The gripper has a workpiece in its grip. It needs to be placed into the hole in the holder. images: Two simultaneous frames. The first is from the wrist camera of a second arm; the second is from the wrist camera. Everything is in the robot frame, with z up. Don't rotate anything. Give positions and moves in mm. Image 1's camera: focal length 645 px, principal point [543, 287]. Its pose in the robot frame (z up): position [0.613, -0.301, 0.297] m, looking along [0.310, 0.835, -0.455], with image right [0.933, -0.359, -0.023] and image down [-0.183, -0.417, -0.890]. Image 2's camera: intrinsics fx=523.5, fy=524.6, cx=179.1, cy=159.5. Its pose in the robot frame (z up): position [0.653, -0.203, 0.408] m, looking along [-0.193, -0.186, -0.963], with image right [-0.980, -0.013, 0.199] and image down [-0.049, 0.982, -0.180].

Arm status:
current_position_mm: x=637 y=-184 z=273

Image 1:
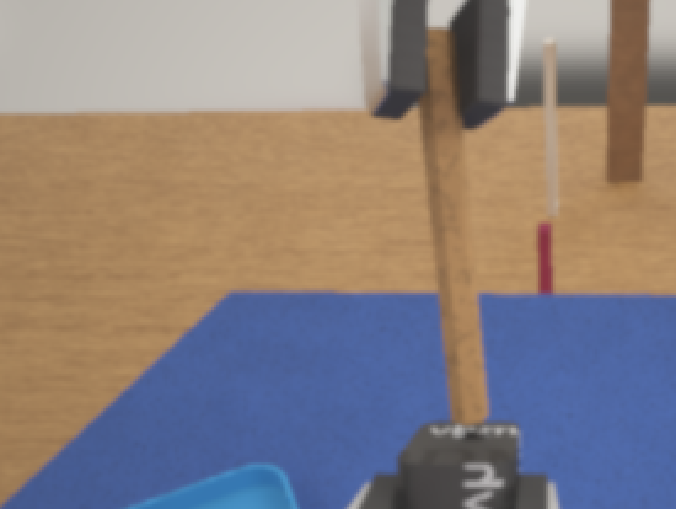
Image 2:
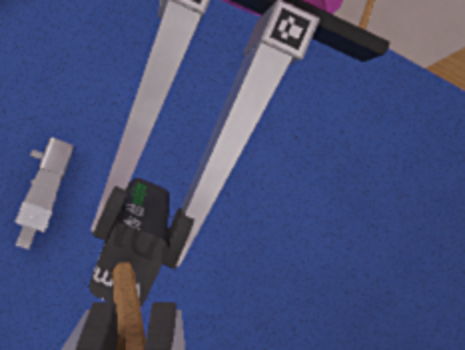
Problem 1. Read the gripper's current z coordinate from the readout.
273
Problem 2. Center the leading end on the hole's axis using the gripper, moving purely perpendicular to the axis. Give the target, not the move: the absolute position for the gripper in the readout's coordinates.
x=638 y=-181 z=272
